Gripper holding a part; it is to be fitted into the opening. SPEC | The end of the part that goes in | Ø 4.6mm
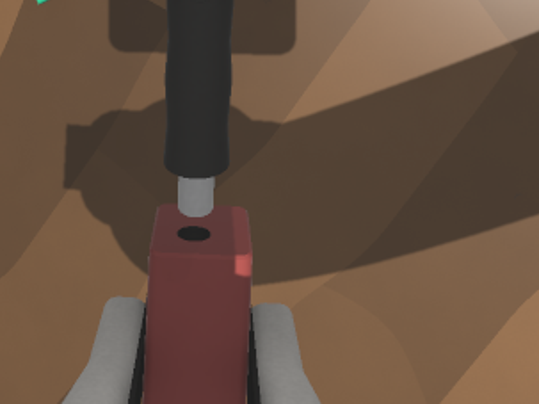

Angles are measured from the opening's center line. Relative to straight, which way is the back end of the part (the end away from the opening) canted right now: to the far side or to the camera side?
Camera side

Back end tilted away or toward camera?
toward

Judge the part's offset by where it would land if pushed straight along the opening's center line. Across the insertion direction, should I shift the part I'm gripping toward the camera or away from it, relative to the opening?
I should shift it away from the camera.
